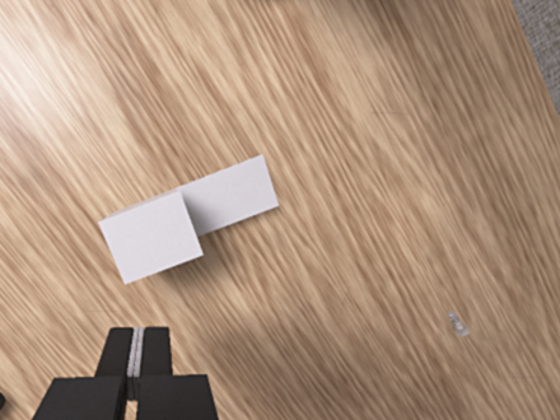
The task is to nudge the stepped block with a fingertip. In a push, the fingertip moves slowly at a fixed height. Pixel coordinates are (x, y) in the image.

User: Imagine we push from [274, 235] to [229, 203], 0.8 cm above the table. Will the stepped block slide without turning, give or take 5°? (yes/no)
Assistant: no
